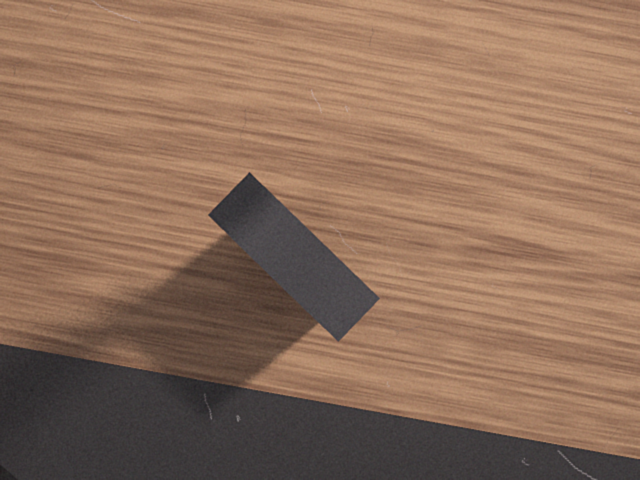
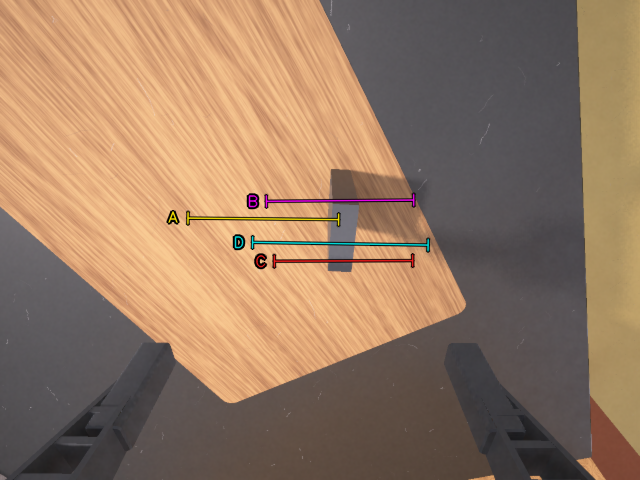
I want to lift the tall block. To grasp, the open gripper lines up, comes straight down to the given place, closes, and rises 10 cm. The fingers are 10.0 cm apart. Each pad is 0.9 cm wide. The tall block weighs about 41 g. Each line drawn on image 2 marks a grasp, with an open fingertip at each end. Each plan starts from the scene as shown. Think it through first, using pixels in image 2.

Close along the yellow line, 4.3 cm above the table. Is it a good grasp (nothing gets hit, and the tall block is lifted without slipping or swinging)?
Open fingertips: [187, 218] and [338, 219]
Way in: a finger hits the tall block at [354, 247].
Answer: No.

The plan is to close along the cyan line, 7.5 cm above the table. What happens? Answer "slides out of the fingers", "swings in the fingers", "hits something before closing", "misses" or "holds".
Open fingertips: [252, 242] and [428, 245]
Way in: clear.
Between the pads: nothing. They close 0.4 cm short of it.
Answer: misses

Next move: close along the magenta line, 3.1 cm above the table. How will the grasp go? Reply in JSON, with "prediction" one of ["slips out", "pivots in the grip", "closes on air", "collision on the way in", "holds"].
Open fingertips: [266, 201] and [413, 200]
Way in: clear.
The fingers overlap it by 4.0 cm from their tips.
Width at the pads: 1.4 cm
Once gripped, the pads press on it head-on.
Weight: about 41 g
Center of mass: [340, 215], 0.9 cm horizontally from the middle of where it's gripped
The pads can hold that.
Answer: {"prediction": "holds"}
